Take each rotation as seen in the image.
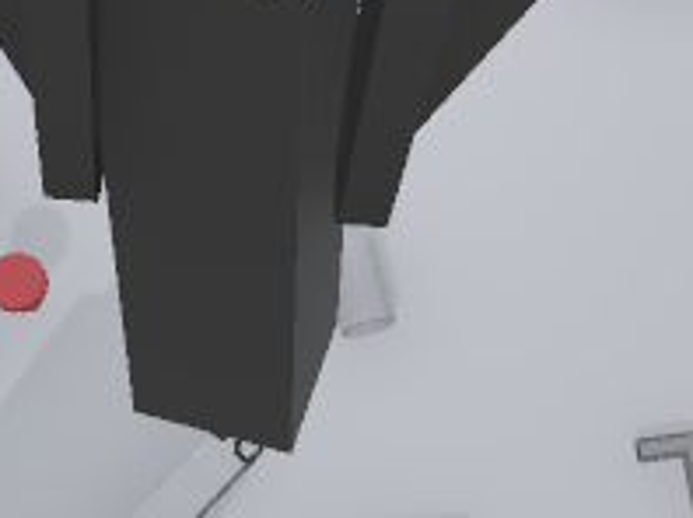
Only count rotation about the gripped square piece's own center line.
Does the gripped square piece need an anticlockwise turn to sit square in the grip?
Yes
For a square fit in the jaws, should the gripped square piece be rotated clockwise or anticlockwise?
Anticlockwise
